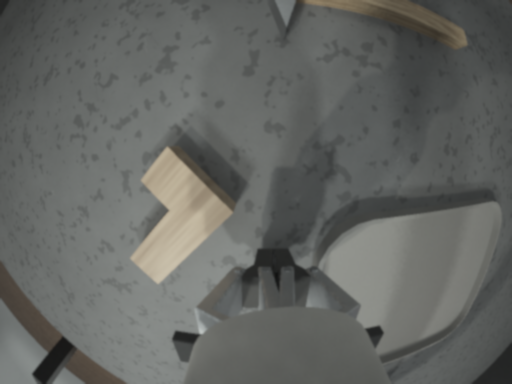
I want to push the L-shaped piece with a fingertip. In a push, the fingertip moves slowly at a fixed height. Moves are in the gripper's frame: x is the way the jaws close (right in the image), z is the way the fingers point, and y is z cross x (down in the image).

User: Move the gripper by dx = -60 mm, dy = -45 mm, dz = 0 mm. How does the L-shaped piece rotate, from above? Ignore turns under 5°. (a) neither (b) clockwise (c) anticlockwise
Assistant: c

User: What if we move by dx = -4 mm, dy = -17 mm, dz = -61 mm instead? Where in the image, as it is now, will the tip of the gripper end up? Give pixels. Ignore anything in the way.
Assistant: [272, 303]
